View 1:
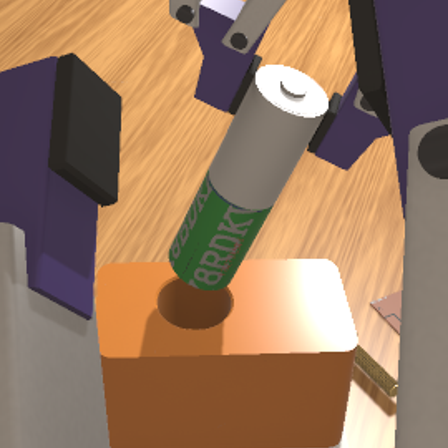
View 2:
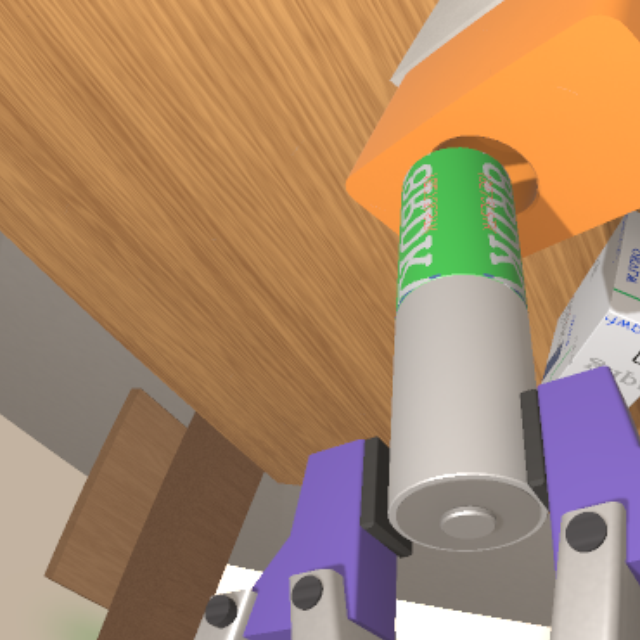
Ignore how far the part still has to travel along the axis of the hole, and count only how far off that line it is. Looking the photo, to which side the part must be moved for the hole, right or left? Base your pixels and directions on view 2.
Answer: Right
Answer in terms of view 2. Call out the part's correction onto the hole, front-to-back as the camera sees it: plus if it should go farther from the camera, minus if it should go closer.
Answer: +4.5 mm
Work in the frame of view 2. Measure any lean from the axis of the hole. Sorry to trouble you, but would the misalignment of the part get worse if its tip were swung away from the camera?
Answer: Yes
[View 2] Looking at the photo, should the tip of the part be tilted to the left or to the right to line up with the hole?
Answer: To the right.
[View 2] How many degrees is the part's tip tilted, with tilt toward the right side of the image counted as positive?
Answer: -14°
